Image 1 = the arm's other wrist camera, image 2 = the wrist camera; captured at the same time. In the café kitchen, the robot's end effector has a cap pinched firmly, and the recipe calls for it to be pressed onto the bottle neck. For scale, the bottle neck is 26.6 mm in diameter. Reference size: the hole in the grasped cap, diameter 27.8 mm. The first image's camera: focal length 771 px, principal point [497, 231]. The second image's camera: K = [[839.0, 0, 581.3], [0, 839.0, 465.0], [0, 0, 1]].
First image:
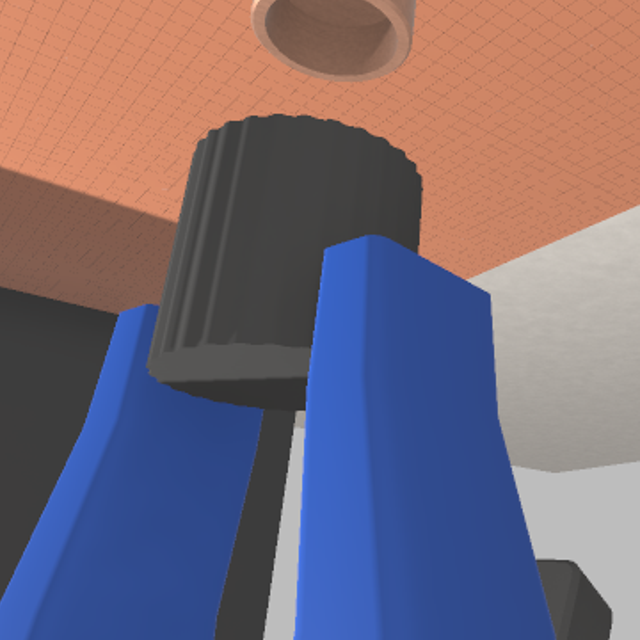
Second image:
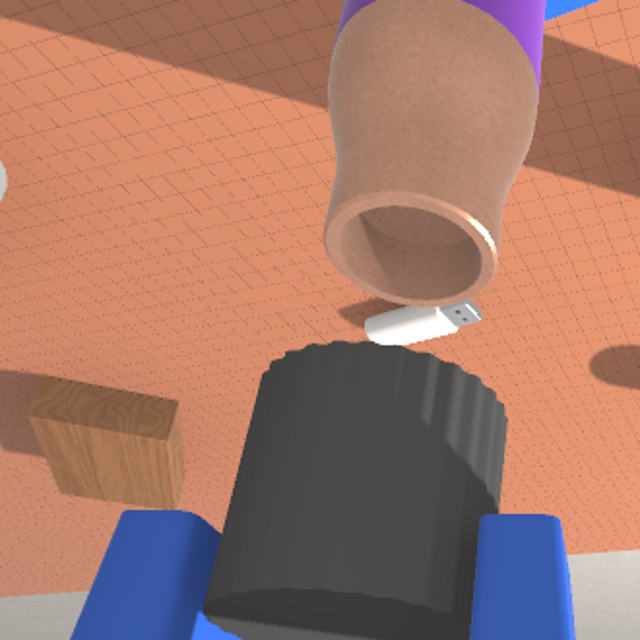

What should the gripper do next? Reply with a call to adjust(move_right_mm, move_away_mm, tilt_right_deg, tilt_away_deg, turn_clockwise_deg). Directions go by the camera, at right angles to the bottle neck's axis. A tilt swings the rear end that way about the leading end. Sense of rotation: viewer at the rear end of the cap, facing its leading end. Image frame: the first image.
adjust(-0.2, 0.0, -1, 0, 0)
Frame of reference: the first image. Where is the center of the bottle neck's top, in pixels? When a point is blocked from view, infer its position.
[332, 35]
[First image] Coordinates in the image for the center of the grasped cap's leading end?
[311, 178]
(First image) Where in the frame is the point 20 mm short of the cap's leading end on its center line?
[293, 302]
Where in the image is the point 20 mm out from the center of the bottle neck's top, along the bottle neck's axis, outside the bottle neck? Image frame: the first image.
[316, 136]
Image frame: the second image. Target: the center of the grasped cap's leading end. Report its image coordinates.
[386, 410]
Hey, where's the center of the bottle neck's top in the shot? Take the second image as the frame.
[411, 256]
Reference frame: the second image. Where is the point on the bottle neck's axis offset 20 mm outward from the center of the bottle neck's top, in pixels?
[394, 366]
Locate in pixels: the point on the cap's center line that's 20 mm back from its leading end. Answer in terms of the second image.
[363, 544]
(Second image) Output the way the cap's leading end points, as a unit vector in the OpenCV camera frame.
[0.04, -0.89, 0.44]
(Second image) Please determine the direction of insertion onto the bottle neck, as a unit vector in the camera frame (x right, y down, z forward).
[0.03, -0.90, 0.44]
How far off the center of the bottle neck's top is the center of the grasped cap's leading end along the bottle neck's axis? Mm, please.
27.3 mm
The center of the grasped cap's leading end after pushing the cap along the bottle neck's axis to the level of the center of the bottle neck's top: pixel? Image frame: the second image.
[410, 255]
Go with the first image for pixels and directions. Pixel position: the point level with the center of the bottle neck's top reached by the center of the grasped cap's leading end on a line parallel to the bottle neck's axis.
[333, 35]
